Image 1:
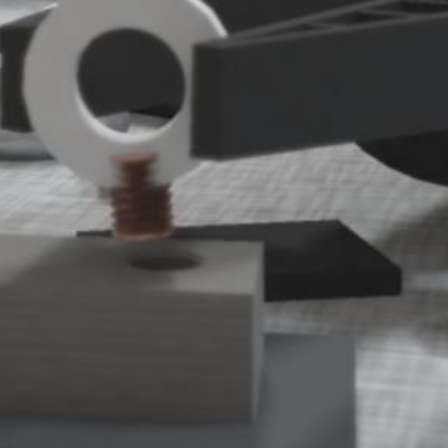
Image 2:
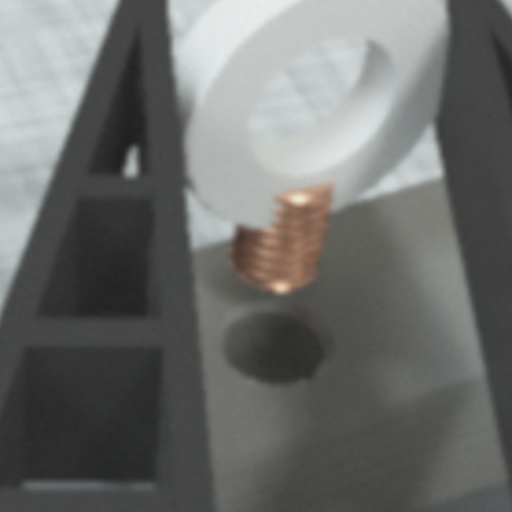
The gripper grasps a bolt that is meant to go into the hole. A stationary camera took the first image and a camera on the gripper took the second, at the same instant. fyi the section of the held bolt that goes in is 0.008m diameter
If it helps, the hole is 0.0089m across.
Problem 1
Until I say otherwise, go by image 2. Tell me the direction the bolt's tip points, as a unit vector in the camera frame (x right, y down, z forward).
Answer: [-0.08, 0.81, 0.57]

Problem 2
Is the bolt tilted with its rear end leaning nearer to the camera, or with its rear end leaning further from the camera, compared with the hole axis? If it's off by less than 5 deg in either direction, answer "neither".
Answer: neither

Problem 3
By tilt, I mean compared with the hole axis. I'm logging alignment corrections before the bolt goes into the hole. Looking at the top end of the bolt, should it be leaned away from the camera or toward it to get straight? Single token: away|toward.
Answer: toward

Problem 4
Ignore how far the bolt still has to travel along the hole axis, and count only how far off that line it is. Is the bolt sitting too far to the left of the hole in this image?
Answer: Yes

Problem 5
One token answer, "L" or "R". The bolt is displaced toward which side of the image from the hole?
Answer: L

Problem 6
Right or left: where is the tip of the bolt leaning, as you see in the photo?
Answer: left

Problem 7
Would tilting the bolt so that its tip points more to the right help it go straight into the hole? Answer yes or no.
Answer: yes

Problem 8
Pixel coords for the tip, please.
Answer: (272, 263)

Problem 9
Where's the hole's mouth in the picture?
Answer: (274, 341)

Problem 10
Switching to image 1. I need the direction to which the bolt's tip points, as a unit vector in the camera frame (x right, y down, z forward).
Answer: [0.11, 0.98, 0.14]

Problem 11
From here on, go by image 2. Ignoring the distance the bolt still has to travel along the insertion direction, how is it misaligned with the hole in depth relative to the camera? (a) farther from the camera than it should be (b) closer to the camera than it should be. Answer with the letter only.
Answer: a

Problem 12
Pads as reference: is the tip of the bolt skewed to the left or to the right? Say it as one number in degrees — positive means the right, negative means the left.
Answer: -5

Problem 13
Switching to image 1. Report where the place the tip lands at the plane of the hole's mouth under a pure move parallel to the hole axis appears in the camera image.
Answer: (144, 269)

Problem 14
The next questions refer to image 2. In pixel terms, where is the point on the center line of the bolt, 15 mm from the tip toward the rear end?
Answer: (300, 126)

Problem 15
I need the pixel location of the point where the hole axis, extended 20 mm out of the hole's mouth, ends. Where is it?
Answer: (298, 167)

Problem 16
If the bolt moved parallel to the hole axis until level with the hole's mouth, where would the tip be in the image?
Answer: (267, 301)

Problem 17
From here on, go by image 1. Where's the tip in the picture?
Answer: (144, 232)

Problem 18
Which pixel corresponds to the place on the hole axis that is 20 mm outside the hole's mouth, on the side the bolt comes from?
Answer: (162, 102)

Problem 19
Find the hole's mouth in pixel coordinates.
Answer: (164, 260)

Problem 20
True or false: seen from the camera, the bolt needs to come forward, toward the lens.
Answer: False

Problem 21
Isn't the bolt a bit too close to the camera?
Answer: Yes
